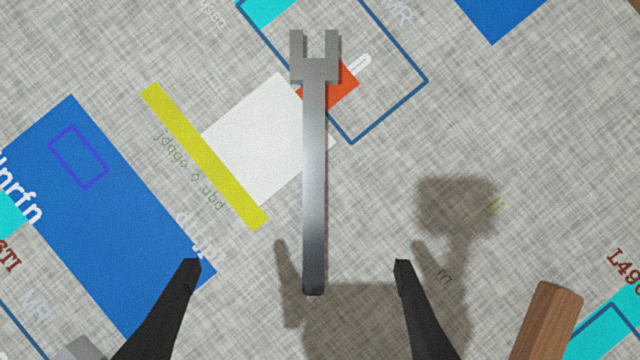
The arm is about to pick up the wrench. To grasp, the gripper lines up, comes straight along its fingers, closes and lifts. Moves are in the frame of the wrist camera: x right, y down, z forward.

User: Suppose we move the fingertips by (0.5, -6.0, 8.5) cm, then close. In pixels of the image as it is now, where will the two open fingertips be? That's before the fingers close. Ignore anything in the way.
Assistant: (251, 150) and (374, 151)

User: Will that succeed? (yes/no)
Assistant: yes
